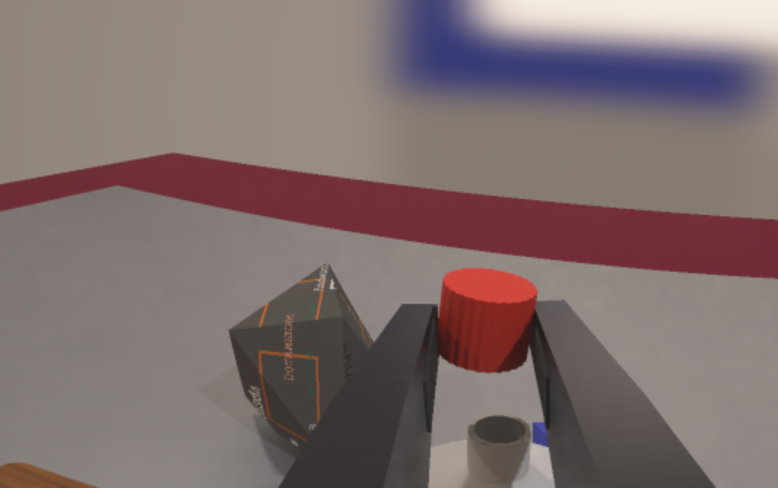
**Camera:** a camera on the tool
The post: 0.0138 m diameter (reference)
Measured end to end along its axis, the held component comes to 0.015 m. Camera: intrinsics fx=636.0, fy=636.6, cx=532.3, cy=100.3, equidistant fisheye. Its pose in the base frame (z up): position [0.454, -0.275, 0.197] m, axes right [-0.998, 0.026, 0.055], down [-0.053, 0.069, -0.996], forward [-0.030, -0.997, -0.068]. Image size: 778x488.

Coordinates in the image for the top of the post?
[499, 429]
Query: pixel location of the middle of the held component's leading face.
[481, 351]
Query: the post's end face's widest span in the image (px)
64 px
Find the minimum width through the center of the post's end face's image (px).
34 px
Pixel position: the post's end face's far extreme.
[499, 412]
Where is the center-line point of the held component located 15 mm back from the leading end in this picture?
[490, 285]
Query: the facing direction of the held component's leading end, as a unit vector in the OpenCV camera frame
[-0.14, 0.99, 0.06]
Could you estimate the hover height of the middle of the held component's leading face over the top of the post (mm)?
18.4 mm
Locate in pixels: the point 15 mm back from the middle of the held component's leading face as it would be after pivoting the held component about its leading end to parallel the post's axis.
[483, 285]
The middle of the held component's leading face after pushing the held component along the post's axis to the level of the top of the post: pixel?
[479, 423]
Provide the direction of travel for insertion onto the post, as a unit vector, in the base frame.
[0.00, 0.00, -1.00]
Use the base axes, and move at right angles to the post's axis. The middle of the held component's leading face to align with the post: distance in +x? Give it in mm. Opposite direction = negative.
-4.5
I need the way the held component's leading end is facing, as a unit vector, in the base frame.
[0.09, 0.00, -1.00]
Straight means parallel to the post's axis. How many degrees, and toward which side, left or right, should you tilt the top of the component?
5 degrees, left
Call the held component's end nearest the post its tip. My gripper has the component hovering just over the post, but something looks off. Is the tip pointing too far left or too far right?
Too far left.
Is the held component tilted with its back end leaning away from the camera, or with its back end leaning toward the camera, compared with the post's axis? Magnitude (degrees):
0°
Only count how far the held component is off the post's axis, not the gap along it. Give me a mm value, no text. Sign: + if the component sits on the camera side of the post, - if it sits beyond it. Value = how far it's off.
-2.0
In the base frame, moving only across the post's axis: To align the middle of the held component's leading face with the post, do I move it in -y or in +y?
+y
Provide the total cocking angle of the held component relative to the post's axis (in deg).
5°
